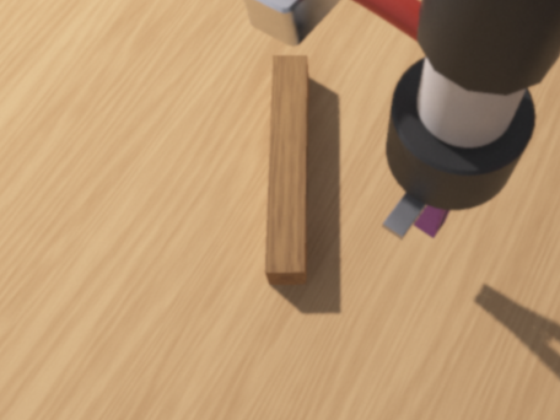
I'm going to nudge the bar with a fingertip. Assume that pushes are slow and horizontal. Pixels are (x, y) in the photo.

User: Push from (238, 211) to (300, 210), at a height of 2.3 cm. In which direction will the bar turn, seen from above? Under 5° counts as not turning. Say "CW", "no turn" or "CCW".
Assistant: CCW
